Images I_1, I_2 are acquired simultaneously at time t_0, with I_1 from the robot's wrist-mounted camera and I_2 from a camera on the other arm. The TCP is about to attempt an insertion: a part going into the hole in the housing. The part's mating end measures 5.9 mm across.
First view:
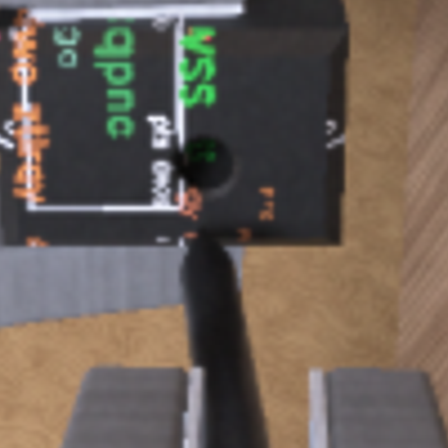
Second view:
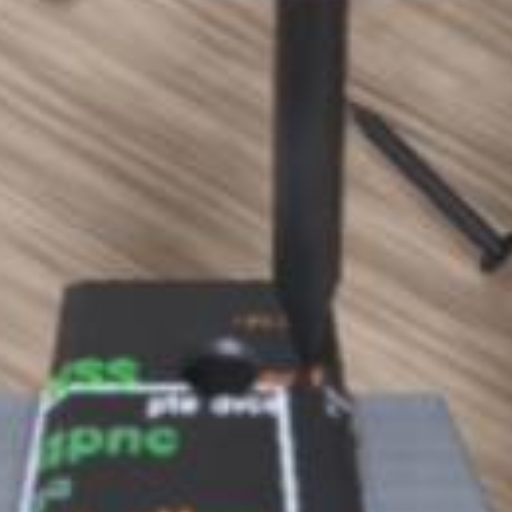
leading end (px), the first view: x=201, y=229
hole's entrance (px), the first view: x=204, y=167
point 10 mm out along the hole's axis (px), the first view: x=203, y=215
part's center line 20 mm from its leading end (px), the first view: x=217, y=334
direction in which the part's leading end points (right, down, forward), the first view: [-0.12, -0.35, 0.93]
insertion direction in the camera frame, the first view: [-0.03, -0.36, 0.93]
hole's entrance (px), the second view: x=221, y=368
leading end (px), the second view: x=304, y=365
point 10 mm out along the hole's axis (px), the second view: x=222, y=271
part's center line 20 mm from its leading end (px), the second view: x=308, y=150
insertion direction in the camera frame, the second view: [0.00, 0.91, 0.42]
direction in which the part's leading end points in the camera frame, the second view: [0.01, 0.94, 0.33]
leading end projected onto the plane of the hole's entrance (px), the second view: x=304, y=371
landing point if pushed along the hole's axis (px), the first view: x=201, y=226
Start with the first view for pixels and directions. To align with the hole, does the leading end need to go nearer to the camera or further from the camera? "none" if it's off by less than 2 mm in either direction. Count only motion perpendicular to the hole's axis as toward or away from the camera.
nearer
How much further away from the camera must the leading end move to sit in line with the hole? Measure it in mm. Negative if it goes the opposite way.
-7.1
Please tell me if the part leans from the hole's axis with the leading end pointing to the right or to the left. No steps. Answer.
left
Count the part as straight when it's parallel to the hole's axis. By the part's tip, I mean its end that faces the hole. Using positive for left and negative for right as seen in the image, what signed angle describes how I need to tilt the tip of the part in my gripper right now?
-5°
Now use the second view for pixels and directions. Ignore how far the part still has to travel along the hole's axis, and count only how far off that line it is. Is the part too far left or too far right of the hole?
right
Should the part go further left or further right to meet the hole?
left
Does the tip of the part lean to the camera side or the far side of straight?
It leans to the camera side, by 5°.
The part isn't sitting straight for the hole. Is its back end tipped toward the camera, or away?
Away
